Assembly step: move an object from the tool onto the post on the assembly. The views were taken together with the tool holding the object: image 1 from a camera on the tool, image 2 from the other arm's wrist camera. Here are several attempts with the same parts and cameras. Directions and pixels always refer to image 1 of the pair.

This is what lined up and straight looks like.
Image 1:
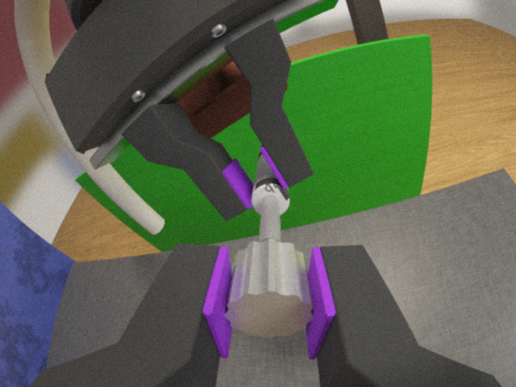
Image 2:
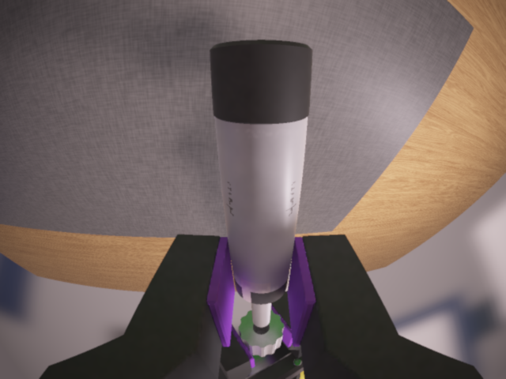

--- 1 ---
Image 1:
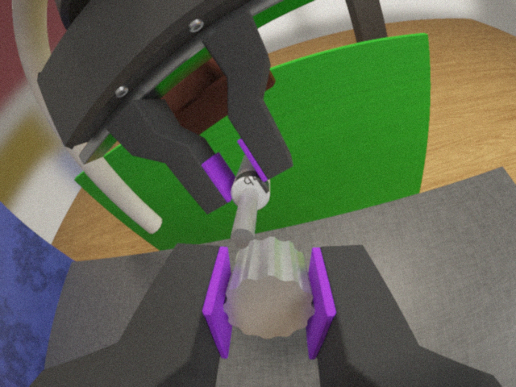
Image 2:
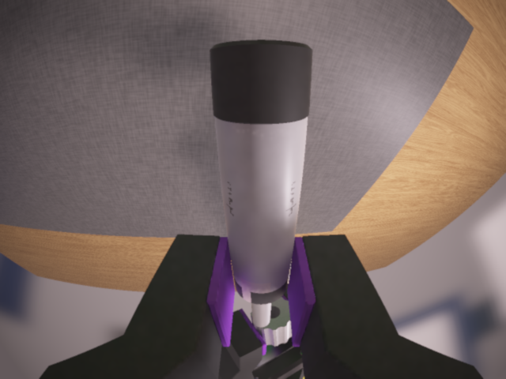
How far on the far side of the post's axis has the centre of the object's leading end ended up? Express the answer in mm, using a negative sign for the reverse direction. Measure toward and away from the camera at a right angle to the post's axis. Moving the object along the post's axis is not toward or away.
2.6

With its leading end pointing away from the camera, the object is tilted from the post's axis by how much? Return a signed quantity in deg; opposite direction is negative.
10.3

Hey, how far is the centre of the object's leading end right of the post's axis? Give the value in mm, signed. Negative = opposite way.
7.5
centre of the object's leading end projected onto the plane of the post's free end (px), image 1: (270, 248)

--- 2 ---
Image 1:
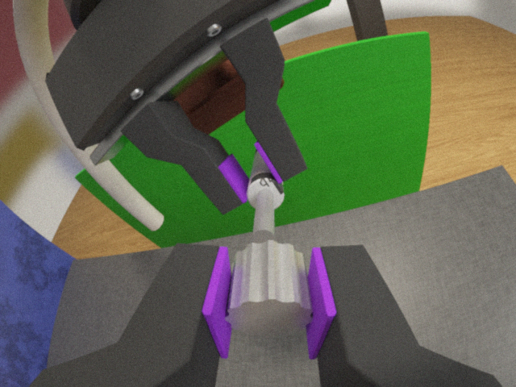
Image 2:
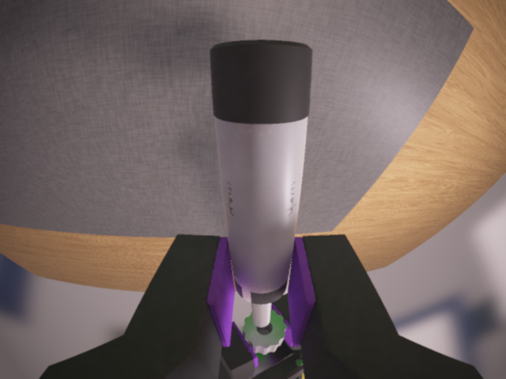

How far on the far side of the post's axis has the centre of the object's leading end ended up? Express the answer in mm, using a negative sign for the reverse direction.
0.0

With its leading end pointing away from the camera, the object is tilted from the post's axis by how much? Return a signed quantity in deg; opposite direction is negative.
-4.5

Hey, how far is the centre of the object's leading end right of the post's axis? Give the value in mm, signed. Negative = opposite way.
1.6
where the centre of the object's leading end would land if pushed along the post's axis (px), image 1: (269, 238)
